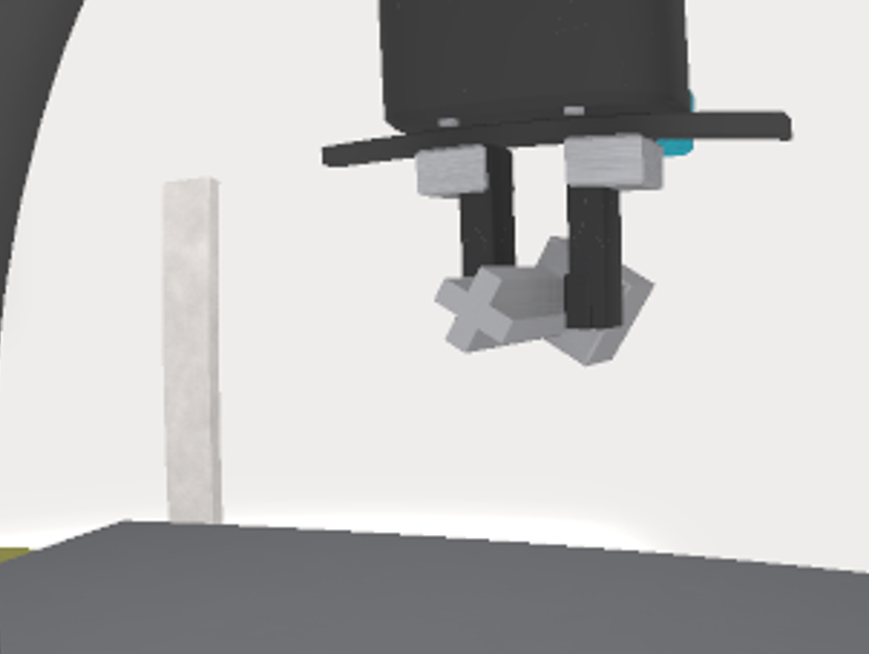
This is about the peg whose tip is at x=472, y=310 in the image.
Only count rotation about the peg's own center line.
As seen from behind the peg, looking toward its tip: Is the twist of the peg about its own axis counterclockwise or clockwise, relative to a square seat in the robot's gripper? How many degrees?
30.4° counterclockwise
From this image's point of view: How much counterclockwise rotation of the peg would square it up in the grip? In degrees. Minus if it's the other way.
30.4
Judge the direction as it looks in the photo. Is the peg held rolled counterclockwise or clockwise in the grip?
clockwise
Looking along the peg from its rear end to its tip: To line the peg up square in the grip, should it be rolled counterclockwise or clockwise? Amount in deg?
30.4° clockwise
